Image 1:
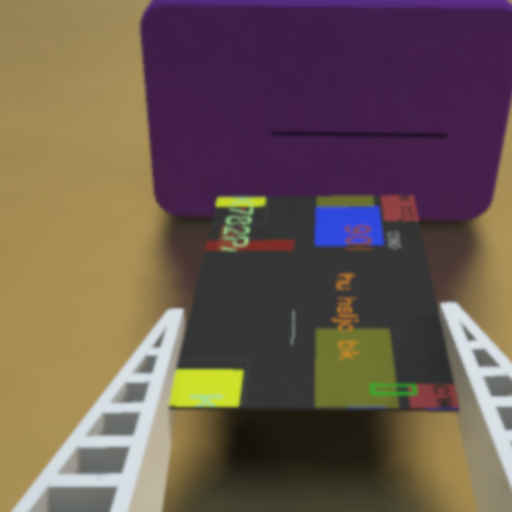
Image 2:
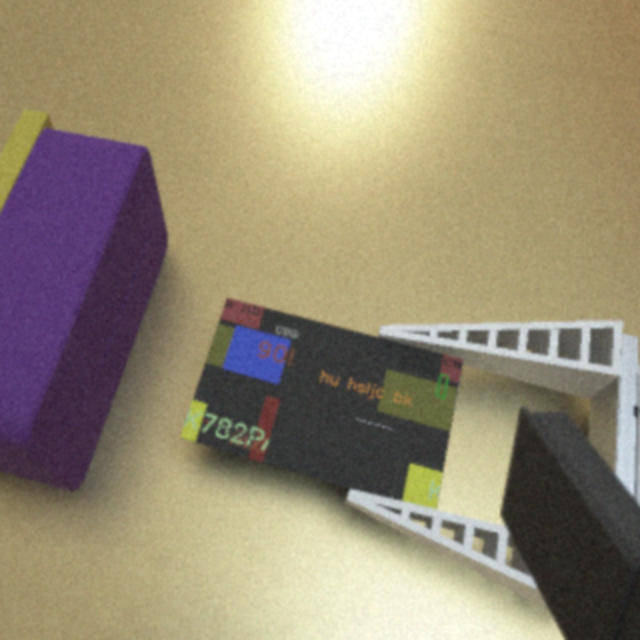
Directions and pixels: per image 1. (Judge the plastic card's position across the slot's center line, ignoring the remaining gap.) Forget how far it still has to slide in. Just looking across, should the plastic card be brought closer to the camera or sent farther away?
closer
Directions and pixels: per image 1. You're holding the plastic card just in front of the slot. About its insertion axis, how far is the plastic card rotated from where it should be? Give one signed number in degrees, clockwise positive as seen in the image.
-3°
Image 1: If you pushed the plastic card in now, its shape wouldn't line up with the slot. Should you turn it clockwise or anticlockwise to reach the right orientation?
Turn it clockwise.
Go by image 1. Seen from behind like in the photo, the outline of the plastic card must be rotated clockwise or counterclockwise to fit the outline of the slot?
clockwise
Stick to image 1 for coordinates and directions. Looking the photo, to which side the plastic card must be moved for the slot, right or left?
Right
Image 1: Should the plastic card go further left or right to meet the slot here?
right
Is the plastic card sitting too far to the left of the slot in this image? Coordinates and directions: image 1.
Yes
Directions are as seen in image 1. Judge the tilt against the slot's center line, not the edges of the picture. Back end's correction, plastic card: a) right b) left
a
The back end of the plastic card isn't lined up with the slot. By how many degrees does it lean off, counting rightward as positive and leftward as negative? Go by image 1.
-2°
